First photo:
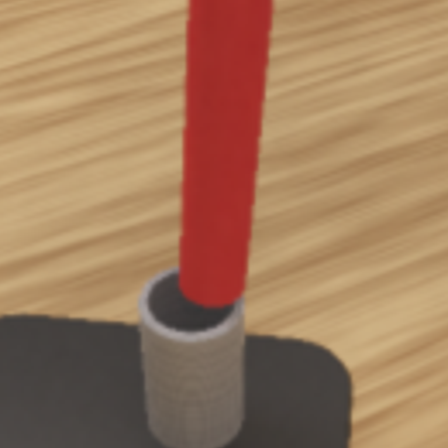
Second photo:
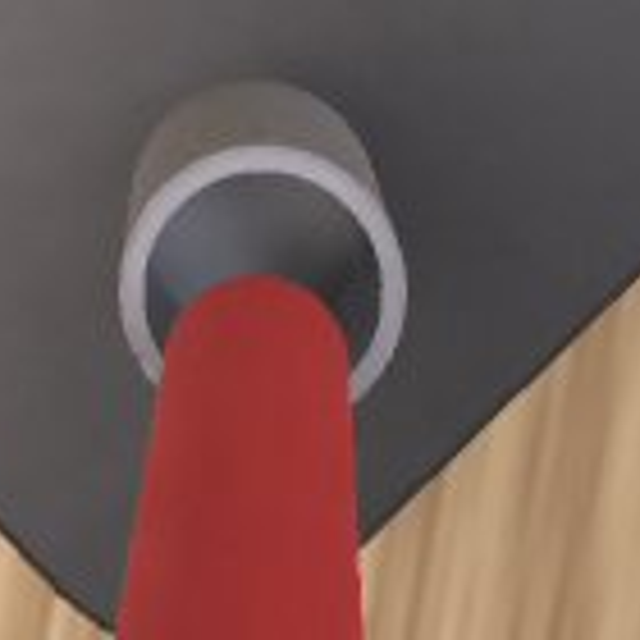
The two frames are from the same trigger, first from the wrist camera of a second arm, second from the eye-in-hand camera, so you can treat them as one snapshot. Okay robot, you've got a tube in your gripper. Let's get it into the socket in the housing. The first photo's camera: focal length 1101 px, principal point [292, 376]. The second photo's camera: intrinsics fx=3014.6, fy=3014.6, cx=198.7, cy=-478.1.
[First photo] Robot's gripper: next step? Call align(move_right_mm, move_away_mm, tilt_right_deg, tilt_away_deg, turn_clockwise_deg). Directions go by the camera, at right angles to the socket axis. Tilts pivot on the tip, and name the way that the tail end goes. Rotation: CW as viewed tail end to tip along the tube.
align(-3.4, -2.1, -3, 0, 0)
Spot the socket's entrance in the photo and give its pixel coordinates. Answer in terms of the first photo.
[191, 300]
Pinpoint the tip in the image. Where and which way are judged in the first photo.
[212, 282]
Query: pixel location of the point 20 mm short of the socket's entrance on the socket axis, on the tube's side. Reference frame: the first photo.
[188, 205]
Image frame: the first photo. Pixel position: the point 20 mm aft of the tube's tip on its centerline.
[218, 185]
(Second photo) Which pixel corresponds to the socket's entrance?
[263, 291]
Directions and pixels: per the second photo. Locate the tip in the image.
[255, 367]
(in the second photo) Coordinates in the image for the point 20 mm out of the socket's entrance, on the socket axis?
[271, 368]
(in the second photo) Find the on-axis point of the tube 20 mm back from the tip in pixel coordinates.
[249, 470]
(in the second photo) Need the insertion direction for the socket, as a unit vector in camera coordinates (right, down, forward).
[0.00, 0.05, 1.00]
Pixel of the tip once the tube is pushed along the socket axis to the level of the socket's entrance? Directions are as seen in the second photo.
[255, 359]
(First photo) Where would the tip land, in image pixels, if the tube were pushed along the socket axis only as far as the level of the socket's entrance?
[212, 291]
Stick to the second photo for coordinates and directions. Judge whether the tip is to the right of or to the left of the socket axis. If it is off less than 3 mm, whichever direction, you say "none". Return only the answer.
none
